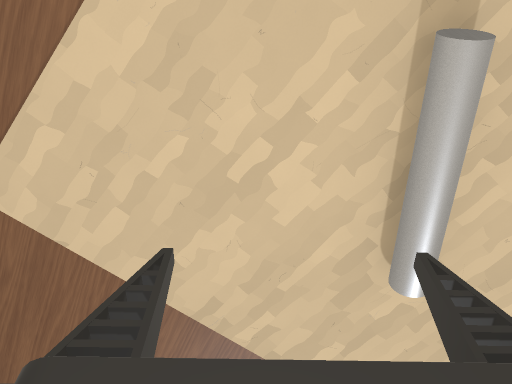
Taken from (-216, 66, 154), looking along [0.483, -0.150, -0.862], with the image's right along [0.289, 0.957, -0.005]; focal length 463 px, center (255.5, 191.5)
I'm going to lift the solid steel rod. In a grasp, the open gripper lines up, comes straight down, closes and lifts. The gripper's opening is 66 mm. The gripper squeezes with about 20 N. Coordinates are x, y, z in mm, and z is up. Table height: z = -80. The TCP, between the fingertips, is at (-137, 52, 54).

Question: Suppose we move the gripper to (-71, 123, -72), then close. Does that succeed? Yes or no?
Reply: Yes

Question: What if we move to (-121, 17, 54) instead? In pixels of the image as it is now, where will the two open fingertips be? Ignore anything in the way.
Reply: (84, 321) and (303, 325)

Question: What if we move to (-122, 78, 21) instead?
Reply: (274, 211) and (467, 214)

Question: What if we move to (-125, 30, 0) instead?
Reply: (153, 205) and (321, 208)
